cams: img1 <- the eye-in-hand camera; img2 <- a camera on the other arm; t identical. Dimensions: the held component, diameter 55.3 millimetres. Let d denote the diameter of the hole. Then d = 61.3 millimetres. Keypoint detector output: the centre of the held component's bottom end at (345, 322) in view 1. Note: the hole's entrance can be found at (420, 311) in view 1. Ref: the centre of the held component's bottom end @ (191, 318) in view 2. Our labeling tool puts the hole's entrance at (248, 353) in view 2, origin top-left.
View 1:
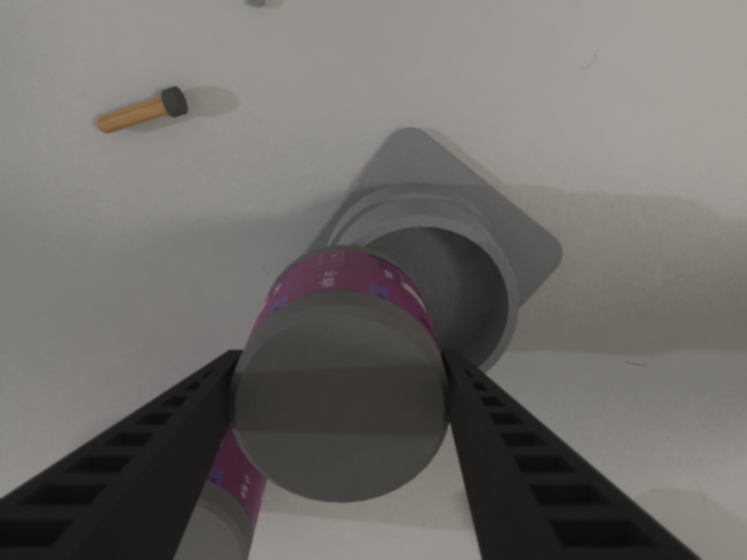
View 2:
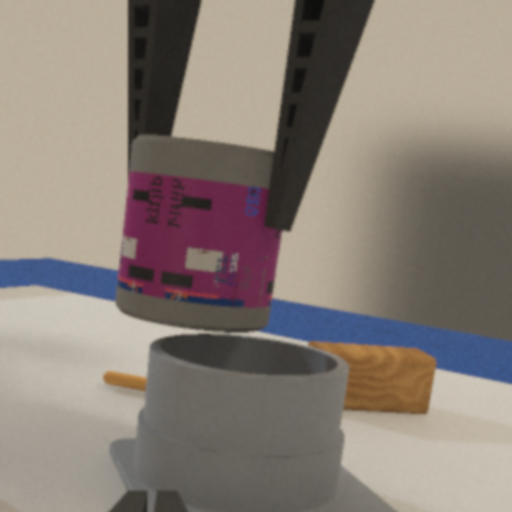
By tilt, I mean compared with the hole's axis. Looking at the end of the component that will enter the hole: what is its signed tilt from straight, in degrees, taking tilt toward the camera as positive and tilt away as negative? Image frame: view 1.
-2°
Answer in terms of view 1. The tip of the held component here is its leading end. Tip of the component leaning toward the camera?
No
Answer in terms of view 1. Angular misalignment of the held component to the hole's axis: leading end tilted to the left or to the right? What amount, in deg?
1° left
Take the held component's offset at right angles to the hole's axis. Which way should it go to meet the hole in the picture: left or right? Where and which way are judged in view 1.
Right
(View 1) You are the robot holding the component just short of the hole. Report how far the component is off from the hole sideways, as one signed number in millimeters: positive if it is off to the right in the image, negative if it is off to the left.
-25.6 mm
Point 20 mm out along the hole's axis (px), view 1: (424, 336)
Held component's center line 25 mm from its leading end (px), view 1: (343, 353)
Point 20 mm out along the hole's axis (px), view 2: (255, 295)
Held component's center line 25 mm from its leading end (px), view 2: (200, 248)
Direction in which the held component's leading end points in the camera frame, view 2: [-0.13, 0.96, 0.23]
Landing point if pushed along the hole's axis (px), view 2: (189, 339)
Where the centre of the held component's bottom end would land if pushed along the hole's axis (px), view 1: (346, 313)
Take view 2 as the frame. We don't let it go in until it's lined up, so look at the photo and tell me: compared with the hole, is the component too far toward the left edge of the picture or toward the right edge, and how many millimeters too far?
Toward the left edge, 21.5 mm
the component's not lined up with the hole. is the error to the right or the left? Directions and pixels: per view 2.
to the left
